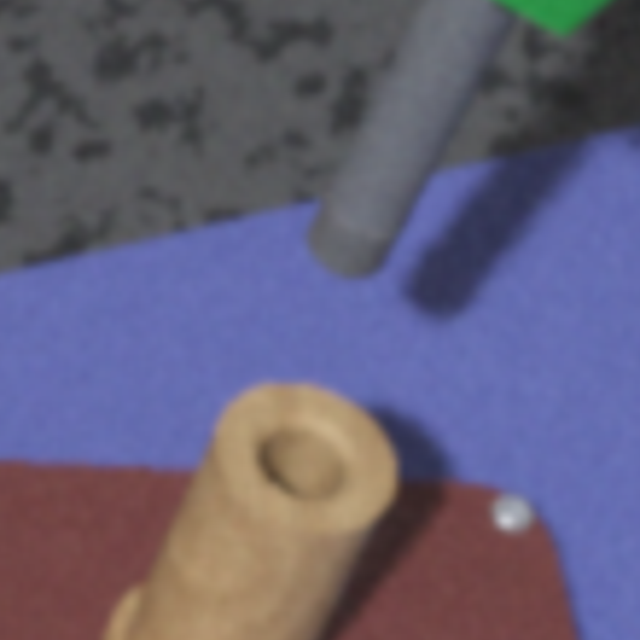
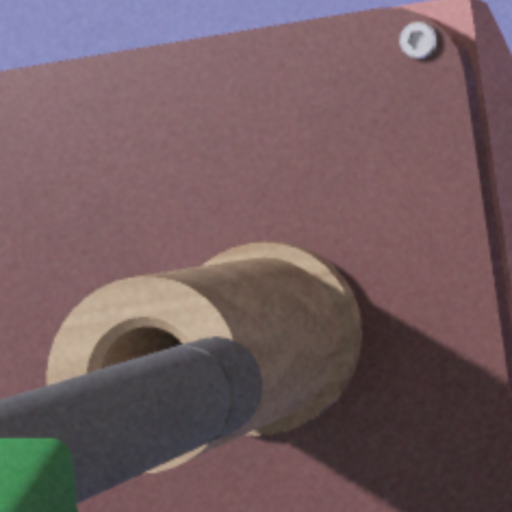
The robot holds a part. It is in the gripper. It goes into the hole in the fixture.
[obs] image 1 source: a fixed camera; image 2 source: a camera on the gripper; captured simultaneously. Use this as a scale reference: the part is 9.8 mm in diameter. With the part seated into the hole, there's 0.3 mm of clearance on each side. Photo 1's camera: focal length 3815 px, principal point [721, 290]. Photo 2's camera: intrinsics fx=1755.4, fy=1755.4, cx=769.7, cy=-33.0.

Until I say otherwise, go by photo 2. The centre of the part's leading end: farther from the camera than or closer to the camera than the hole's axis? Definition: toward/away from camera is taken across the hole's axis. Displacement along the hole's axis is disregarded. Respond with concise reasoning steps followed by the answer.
Photo 2: leading end at [218, 384], hole at [142, 374]
Photo 1: leading end at [344, 250], hole at [306, 456]
Let g be the gap along the axis, d the offset away from photo 2's camera, and s the offset downward in photo 2
s ≈ 3.5 mm
In photo 2 it looks -6.6 mm out along the axis: 0.37 g + 0.93 d - 0.02 s = -6.6
In photo 1 it looks 23.0 mm out along the axis: 0.66 g - 0.6 d + 0.46 s = 23.0
Solving: g = 19.1 mm, d = -14.6 mm
Final answer: Closer
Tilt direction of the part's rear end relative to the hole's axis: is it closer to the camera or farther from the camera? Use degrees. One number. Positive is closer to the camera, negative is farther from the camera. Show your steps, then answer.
Leading end at [218, 384]
30 mm back along its center line: [83, 436]
If it were straight, that would be at [94, 429]
The difference has a component of 13.0 px farther from the camera
At about 12.05 px/mm, that's 13.0 / 12.05 = 1.1 mm
Its rear end leans asin(1.1 / 30) = 2° that way, so its leading end points closer to the camera
Final answer: -2
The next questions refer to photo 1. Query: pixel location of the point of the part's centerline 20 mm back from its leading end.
[400, 140]
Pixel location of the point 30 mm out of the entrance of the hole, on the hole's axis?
[384, 293]
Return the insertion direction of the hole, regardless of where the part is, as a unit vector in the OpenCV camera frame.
[-0.36, 0.63, 0.69]
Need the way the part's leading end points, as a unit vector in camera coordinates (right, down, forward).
[-0.38, 0.60, 0.71]
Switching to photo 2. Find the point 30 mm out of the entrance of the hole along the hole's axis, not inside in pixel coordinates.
[19, 411]
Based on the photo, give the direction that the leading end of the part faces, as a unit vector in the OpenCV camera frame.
[0.06, 0.09, 0.99]
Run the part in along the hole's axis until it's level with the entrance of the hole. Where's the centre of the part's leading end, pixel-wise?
[277, 363]
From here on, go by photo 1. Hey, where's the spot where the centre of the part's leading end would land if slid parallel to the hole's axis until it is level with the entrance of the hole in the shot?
[296, 353]
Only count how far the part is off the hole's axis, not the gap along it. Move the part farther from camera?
No
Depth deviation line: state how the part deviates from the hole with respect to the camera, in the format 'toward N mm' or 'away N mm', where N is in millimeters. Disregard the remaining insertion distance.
away 13.9 mm
